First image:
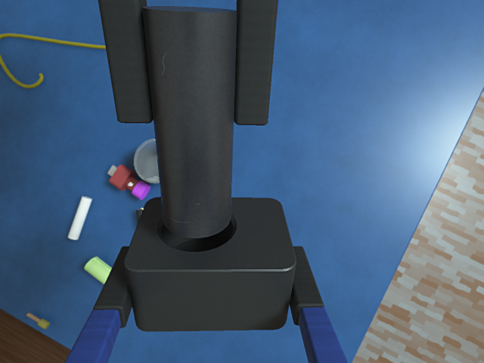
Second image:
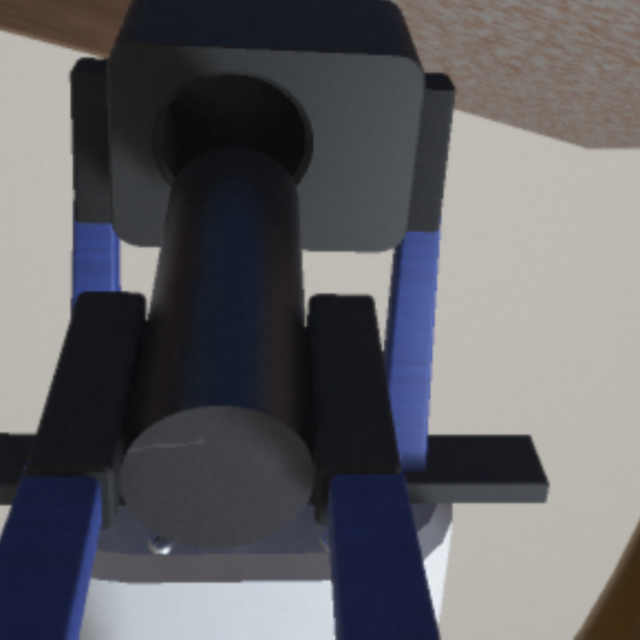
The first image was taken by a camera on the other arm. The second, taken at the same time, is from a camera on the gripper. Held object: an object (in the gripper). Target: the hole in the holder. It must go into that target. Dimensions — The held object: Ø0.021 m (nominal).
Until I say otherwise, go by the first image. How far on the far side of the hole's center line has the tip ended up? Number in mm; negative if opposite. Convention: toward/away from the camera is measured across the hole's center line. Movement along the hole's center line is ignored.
-6.6
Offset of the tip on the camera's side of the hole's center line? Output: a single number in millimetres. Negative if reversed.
6.6
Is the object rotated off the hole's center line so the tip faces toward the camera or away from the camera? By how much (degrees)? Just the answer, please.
0°
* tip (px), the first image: (197, 216)
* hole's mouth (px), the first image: (197, 224)
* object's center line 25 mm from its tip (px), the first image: (195, 143)
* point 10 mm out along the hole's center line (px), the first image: (196, 200)
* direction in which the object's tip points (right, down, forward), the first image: [-0.04, 0.86, 0.50]
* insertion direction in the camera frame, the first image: [-0.04, 0.86, 0.51]
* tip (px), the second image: (234, 203)
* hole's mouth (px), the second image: (233, 144)
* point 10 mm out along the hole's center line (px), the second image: (230, 173)
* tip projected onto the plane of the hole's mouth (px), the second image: (236, 178)
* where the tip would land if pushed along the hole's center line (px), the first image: (198, 237)
